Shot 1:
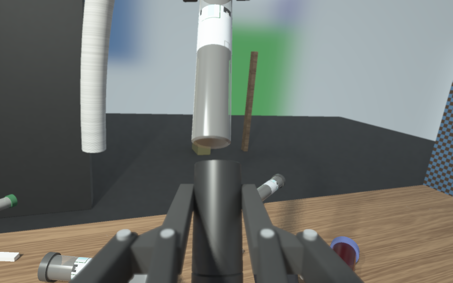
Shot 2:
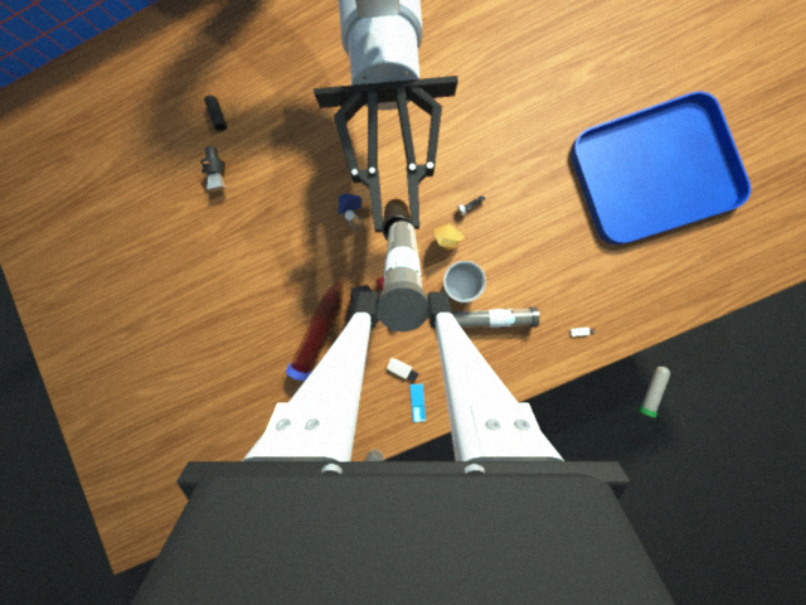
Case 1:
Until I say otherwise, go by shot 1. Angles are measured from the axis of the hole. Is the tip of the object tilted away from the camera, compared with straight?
No

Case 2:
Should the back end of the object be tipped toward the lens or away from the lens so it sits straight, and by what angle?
Toward the lens, 2°

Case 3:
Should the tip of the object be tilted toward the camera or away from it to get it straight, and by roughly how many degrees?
Away from the camera, 2°

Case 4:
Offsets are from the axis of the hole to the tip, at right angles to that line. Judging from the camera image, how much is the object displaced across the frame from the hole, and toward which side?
3.7 mm toward the left
